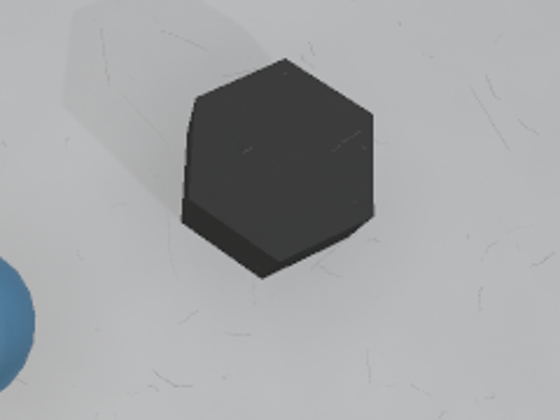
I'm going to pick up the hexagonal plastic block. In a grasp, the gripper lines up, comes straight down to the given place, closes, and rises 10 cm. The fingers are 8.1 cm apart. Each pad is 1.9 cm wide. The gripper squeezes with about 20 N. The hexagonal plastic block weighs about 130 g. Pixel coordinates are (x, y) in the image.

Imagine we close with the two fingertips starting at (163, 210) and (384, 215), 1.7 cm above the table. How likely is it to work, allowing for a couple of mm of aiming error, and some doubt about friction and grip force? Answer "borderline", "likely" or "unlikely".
likely
